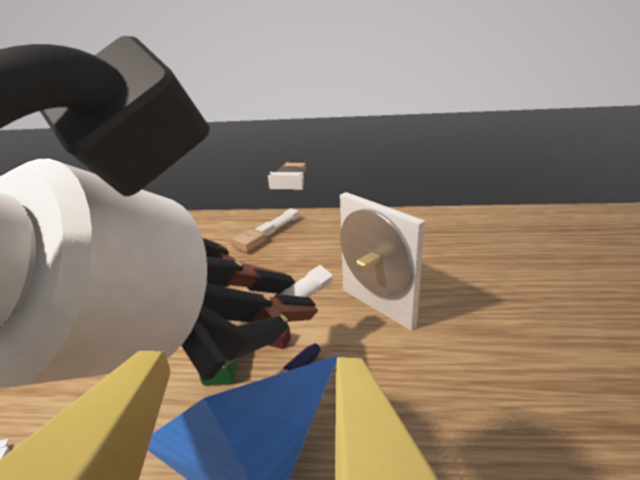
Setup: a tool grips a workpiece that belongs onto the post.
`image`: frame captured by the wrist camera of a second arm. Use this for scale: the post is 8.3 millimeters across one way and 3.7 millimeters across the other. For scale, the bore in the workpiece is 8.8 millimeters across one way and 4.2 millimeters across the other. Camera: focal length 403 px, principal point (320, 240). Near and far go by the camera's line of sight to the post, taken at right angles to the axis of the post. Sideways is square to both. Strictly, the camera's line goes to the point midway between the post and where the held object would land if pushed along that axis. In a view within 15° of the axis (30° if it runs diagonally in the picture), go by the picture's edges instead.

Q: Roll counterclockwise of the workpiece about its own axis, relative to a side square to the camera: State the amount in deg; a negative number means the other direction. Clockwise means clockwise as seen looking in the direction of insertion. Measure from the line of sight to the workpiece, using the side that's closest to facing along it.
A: +30

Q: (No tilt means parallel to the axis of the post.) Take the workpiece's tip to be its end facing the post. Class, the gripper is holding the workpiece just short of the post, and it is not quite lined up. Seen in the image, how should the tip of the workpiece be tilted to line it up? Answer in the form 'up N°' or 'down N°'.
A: down 5°

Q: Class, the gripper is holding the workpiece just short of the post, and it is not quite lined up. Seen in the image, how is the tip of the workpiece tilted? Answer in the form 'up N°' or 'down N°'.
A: up 5°

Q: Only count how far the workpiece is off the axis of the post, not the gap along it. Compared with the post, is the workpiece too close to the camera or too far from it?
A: Too far

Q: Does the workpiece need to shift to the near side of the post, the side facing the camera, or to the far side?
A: near

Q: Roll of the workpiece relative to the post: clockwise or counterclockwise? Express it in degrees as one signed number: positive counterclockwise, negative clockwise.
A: -16

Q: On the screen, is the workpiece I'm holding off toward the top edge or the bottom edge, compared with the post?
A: top

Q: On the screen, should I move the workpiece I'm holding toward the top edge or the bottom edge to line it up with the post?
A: bottom
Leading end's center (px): (326, 273)
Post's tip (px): (360, 265)
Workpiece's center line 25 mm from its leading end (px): (299, 291)
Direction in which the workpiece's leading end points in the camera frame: [0.71, -0.43, 0.55]
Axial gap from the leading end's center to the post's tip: 25.8 mm
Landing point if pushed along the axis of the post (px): (352, 259)
